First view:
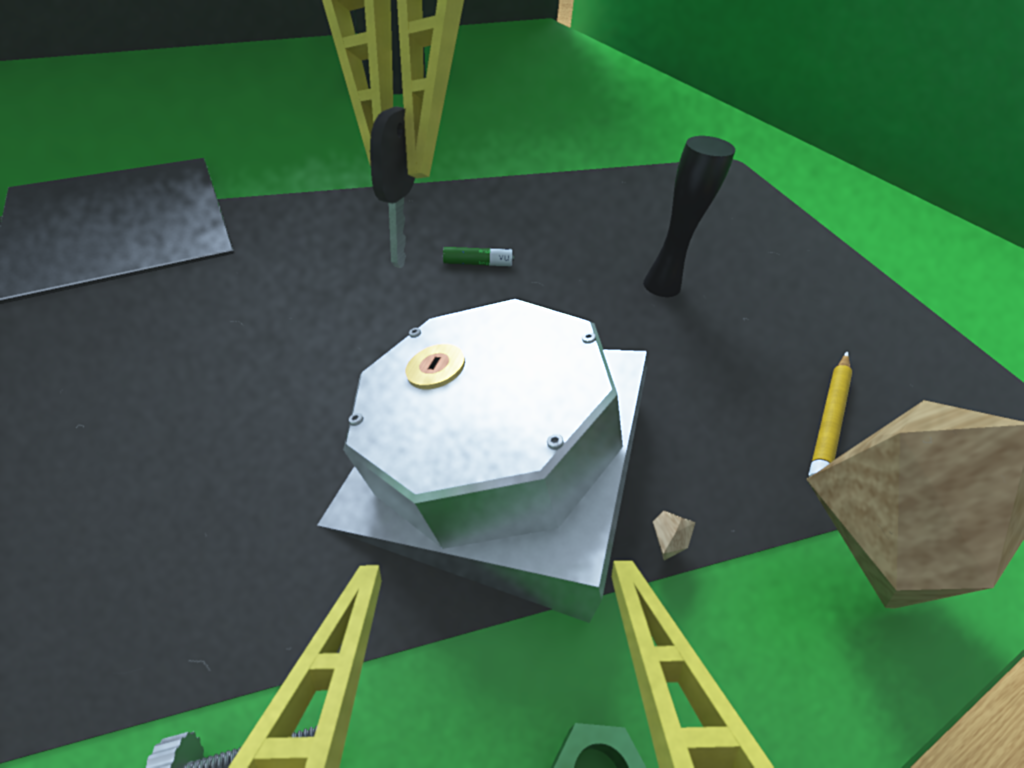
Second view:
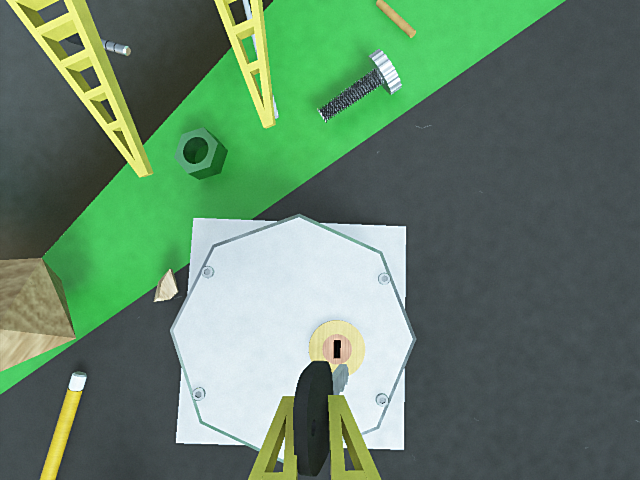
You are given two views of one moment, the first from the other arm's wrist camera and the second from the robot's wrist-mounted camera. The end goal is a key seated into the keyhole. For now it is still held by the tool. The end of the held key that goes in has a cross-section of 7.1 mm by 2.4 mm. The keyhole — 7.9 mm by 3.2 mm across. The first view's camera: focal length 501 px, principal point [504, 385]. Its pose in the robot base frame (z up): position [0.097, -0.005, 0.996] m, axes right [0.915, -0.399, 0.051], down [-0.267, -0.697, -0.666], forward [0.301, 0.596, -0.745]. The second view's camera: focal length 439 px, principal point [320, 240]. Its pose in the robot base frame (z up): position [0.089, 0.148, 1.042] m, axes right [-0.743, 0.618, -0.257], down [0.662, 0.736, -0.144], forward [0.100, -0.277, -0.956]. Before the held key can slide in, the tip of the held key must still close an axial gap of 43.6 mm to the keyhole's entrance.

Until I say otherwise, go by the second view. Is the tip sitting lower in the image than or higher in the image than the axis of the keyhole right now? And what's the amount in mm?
2.9 mm lower
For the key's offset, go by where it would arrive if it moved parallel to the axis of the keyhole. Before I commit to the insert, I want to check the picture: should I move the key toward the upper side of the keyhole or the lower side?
Move it toward the upper side in the picture.
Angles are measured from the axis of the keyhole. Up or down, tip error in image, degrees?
Up 8°
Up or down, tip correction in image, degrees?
Down 8°
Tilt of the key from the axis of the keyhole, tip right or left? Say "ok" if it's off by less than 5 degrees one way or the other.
right
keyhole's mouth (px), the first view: [434, 363]
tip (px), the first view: [399, 266]
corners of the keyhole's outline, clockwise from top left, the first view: [434, 356], [441, 357], [433, 369], [426, 369]
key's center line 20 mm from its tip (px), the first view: [397, 210]
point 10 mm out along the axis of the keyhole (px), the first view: [426, 344]
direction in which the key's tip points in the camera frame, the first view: [-0.10, 0.76, 0.64]
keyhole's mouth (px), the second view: [337, 349]
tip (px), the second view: [345, 371]
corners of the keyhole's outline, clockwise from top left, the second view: [333, 340], [340, 340], [340, 358], [333, 358]
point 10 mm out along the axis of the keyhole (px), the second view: [338, 351]
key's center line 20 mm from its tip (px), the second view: [331, 392]
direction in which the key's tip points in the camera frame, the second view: [0.26, -0.01, 0.96]
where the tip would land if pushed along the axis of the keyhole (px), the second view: [336, 356]
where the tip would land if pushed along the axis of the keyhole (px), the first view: [437, 358]
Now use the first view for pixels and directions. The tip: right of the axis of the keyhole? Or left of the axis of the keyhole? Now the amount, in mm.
1.9 mm right
